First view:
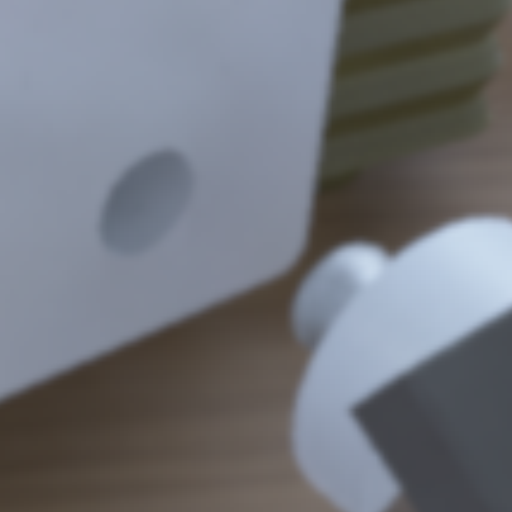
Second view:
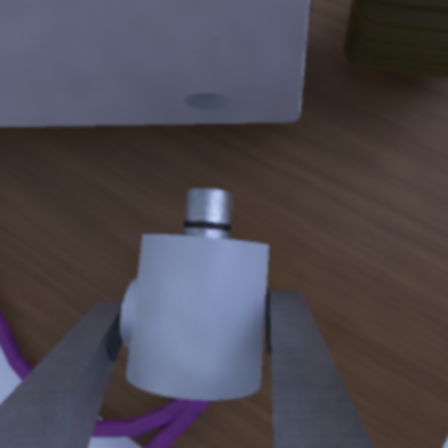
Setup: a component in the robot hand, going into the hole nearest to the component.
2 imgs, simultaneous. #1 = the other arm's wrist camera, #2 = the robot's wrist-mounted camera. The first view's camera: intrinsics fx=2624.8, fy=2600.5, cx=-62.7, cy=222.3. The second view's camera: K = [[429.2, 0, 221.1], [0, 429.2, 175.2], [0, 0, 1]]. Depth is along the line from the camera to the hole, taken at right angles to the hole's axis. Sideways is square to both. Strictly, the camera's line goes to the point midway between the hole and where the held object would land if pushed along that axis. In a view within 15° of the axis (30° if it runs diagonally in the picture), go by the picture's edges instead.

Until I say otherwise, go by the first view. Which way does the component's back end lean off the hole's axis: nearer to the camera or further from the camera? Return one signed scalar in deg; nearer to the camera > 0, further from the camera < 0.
2
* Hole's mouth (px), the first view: (146, 203)
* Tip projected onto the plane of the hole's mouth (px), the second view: (214, 97)
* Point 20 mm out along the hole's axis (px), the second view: (204, 181)
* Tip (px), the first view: (337, 293)
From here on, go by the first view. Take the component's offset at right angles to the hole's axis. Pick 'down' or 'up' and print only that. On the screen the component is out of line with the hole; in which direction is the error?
up
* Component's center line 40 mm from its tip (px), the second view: (193, 377)
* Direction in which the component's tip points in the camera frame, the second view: [0.08, -0.98, 0.19]
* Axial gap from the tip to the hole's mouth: 23.2 mm
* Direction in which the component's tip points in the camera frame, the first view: [-0.55, -0.50, 0.66]
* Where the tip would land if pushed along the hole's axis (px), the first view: (166, 170)
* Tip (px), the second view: (210, 192)
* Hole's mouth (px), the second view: (208, 102)
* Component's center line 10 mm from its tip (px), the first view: (413, 354)
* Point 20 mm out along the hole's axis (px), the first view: (291, 310)
